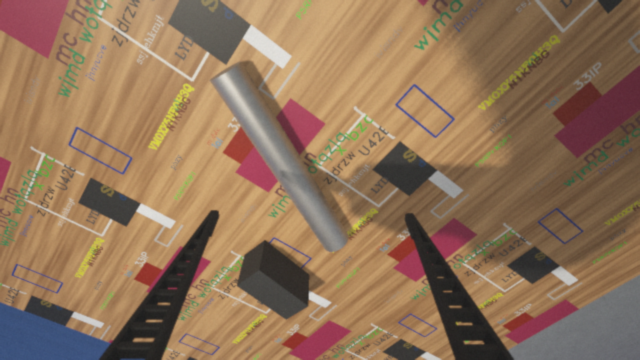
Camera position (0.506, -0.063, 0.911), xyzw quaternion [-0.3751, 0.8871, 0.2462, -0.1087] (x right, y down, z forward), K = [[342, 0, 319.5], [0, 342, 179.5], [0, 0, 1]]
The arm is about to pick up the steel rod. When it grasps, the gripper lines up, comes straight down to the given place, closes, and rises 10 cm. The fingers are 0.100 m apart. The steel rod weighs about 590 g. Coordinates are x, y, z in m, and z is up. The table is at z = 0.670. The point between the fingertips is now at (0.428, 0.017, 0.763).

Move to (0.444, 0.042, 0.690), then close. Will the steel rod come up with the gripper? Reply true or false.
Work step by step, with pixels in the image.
Open fingertips: (205, 160) and (342, 162)
Their height above the table: 0.020 m
Way in: clear.
The fingers overlap it by 0.004 m from their tips.
They meet a corner or a slope.
That's too steep for friction to hold.
Answer: false

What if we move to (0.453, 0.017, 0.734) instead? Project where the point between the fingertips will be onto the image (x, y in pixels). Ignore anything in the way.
(283, 160)

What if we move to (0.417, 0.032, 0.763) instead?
(307, 241)

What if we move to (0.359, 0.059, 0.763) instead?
(340, 310)

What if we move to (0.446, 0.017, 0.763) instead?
(287, 194)

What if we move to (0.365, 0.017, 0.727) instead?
(375, 235)

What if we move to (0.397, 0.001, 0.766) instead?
(372, 234)

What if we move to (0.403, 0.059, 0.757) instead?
(293, 270)

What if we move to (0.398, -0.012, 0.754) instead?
(386, 206)
